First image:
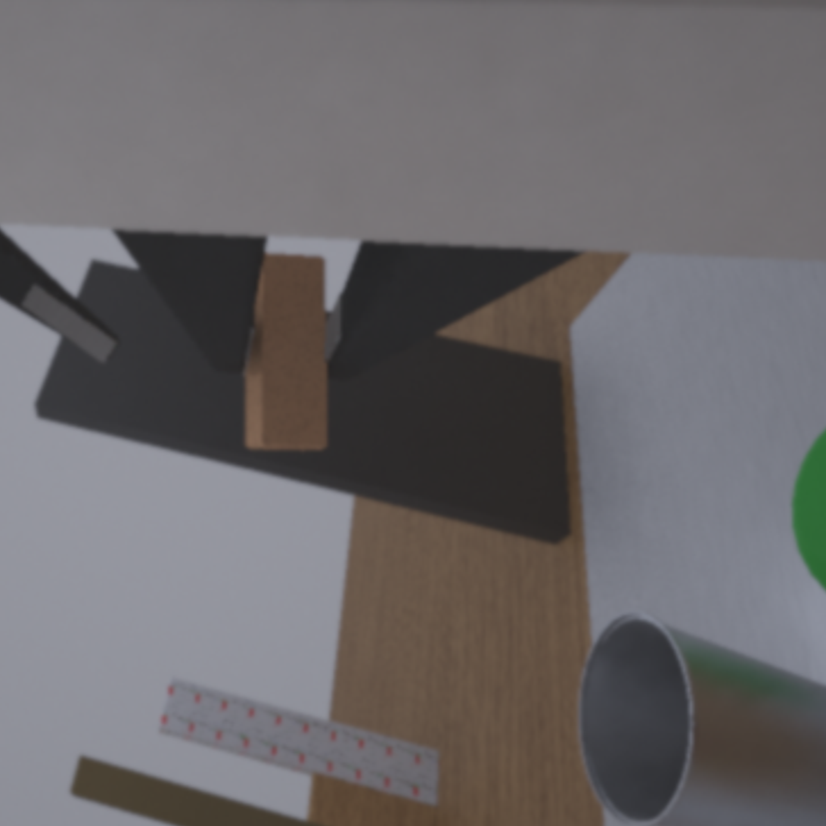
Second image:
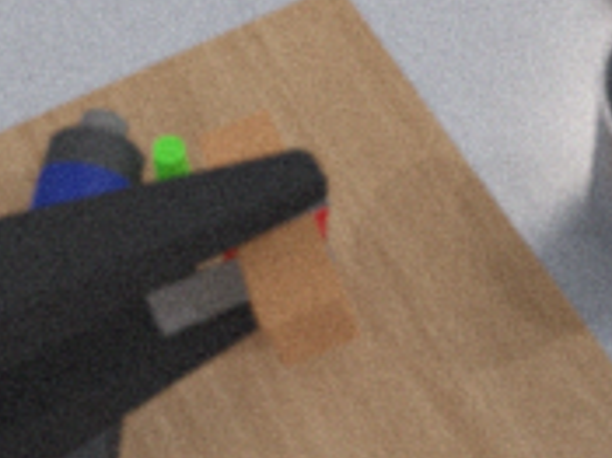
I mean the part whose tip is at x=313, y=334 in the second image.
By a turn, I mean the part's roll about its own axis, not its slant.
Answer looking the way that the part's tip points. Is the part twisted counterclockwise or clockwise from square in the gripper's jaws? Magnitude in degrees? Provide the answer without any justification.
clockwise, 12 degrees
